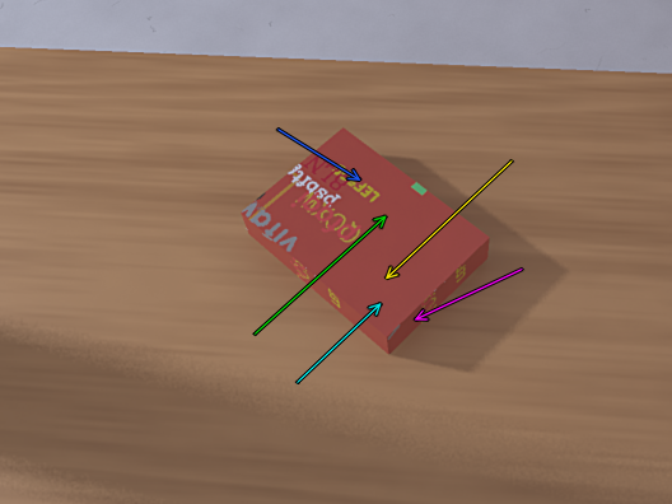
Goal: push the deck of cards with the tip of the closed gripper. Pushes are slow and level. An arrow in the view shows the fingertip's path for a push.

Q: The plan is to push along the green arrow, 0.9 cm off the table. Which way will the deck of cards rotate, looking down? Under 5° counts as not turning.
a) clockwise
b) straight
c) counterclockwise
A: b
